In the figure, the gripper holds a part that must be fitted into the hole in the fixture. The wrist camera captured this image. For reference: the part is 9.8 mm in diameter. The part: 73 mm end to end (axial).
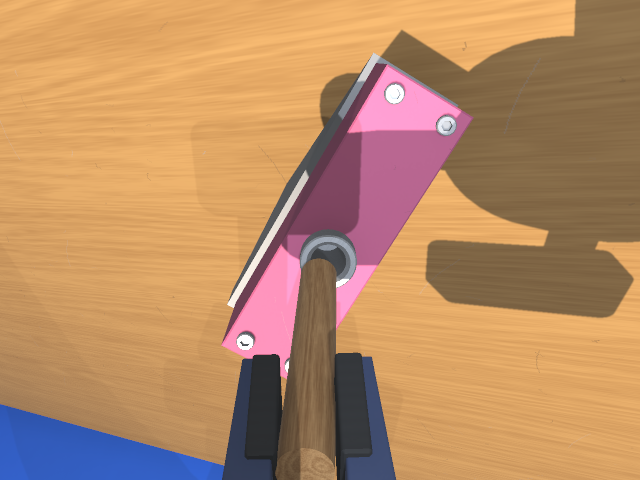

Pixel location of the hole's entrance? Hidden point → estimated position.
(328,263)
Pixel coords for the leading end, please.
(318,274)
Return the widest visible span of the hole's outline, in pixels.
36 px
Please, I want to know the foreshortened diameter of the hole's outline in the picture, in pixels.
34 px
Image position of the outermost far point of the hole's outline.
(328,279)
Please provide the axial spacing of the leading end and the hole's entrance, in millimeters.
2.4 mm
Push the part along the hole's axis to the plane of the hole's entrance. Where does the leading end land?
(318,271)
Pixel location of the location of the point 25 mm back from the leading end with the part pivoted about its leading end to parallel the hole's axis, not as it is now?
(318,311)
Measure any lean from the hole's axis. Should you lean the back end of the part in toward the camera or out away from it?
toward
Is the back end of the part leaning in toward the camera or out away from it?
away
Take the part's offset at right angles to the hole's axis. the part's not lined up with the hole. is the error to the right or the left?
to the left
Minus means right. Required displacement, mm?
-2.7 mm
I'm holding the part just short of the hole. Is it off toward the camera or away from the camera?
It's off away from the camera.
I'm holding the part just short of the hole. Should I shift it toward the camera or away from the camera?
I should shift it toward the camera.
